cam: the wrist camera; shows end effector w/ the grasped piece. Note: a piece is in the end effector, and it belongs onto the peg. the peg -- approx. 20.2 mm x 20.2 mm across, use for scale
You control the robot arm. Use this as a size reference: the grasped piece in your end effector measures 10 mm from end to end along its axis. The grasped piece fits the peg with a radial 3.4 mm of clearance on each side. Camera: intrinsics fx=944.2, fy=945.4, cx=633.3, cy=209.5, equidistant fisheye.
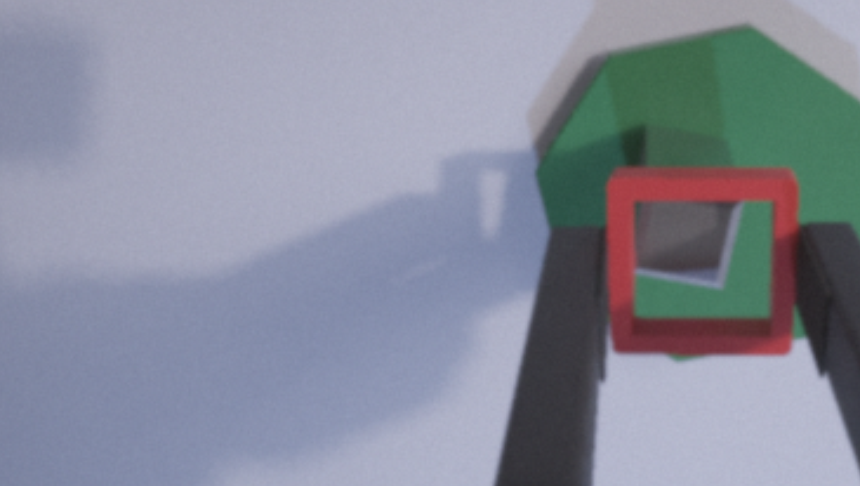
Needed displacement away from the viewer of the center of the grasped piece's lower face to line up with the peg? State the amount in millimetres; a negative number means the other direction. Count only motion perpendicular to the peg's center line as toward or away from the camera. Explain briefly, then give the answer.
Leading end at (702, 253), peg at (685, 239)
Gap along the axis ≈ 6.1 mm
Pushed straight on, it lands at (701, 242)
Its miss has a component of 4.5 px away from the viewer
Scale that way ≈ 4.58 px/mm
Offset = 4.5 / 4.58 = 1.0 mm
So: -1.0
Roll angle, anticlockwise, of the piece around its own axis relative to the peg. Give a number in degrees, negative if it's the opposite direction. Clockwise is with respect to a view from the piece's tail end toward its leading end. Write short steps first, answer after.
Across its leading end, its midline runs from (613, 253) to (791, 254)
Matched to the peg, that would run from (615, 236) to (788, 271)
So it's rolled about 12° anticlockwise
So: 12
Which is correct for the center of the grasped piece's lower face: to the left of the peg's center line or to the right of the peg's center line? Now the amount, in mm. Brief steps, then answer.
Leading end at (702, 253), peg at (685, 239)
Gap along the axis ≈ 6.1 mm
Pushed straight on, it lands at (701, 242)
Its miss has a component of 14.8 px to the right
Scale that way ≈ 4.92 px/mm
Offset = 14.8 / 4.92 = 3.0 mm
So: 3.0 mm right
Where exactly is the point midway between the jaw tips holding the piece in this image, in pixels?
(702, 262)
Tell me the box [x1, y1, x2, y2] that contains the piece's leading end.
[612, 166, 794, 336]
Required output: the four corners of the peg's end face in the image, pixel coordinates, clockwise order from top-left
(654, 195), (733, 209), (716, 282), (639, 268)
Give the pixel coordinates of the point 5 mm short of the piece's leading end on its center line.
(702, 261)
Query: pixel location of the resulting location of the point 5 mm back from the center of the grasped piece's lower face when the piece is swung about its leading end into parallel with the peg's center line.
(703, 263)
